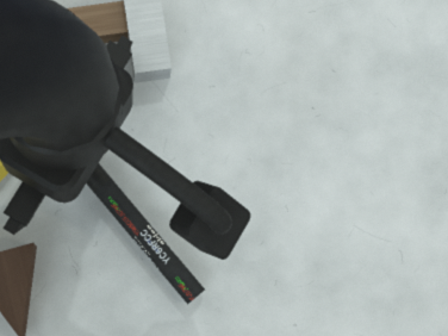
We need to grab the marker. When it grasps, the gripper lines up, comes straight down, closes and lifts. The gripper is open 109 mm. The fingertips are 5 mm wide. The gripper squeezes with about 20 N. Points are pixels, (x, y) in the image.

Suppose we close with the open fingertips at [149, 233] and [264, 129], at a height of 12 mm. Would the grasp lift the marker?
No
